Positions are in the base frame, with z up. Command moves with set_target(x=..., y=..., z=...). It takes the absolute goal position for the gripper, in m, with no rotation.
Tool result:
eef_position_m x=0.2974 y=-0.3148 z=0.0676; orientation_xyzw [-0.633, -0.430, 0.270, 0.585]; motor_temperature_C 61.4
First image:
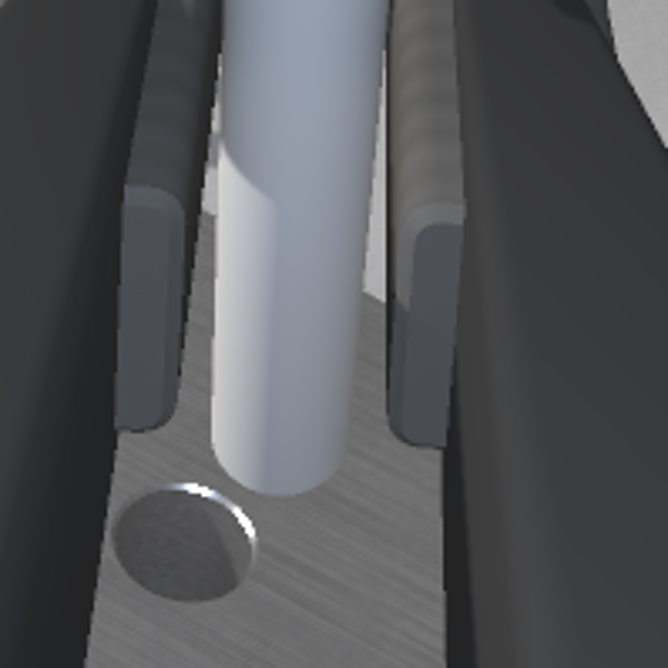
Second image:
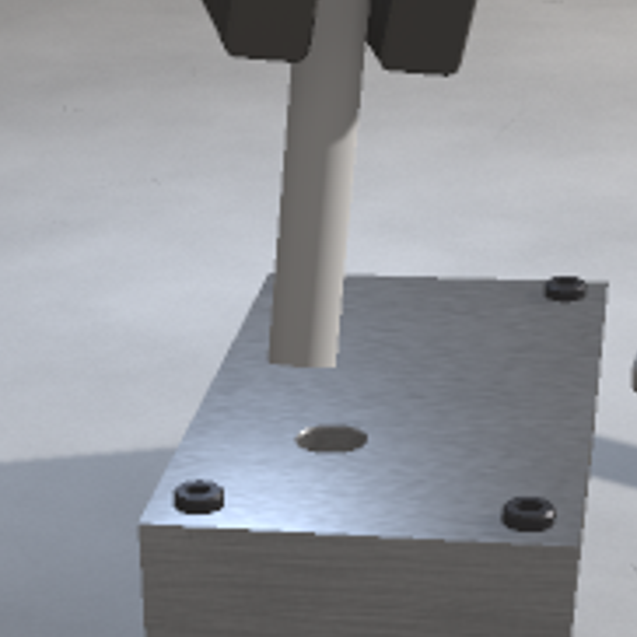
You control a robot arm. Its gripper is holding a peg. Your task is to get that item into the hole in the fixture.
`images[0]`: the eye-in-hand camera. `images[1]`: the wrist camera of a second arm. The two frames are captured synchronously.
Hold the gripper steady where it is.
set_target(x=0.2974, y=-0.3148, z=0.0676)
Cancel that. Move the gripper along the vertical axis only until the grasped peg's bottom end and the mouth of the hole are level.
set_target(x=0.2974, y=-0.3148, z=0.0584)
